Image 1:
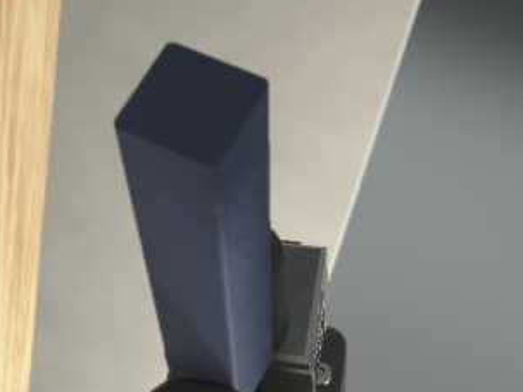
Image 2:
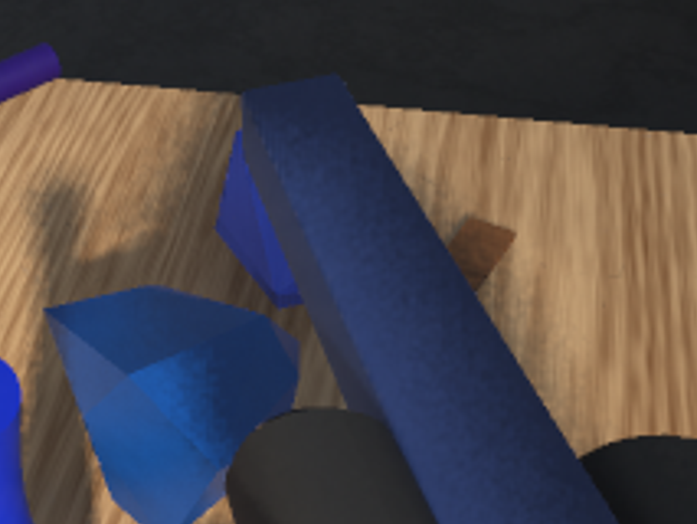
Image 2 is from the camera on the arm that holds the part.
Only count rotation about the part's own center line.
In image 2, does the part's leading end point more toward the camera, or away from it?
away

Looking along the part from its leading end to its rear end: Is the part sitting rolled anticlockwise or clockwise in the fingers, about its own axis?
clockwise
